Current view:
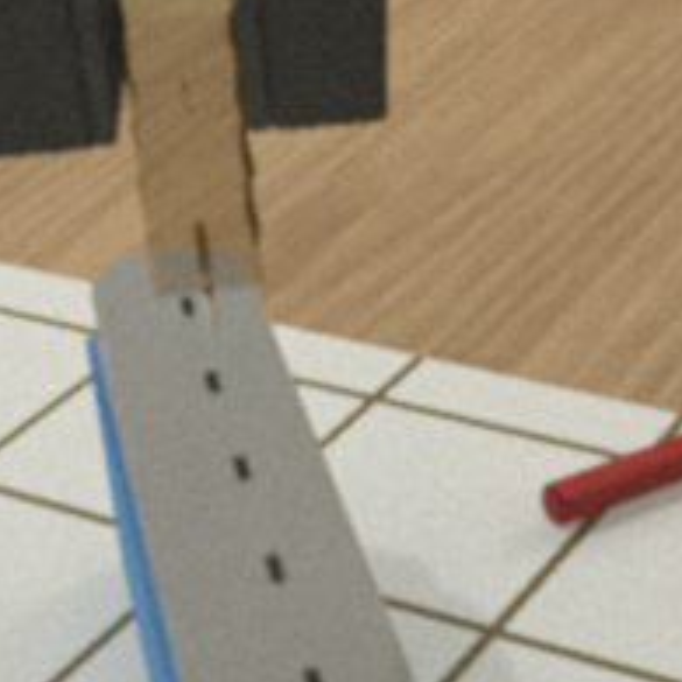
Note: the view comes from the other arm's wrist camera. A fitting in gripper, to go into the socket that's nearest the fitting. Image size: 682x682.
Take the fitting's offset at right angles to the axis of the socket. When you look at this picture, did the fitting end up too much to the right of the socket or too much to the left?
left

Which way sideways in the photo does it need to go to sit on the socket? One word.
right
